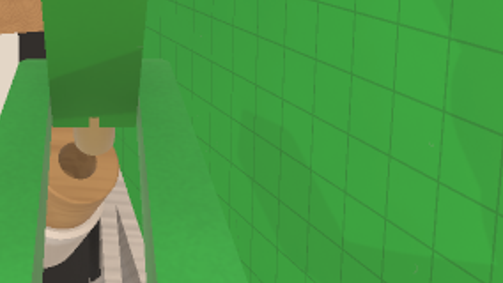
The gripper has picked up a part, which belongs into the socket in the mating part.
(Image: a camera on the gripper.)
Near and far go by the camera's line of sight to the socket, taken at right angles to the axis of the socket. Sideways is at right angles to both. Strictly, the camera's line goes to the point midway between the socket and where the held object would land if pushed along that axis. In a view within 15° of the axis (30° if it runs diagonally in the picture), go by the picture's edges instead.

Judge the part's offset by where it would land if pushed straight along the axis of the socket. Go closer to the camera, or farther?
Farther.
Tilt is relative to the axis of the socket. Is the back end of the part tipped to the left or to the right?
left
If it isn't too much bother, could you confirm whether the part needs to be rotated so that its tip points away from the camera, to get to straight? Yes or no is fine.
No
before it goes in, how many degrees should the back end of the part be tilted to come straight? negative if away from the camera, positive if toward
-10°
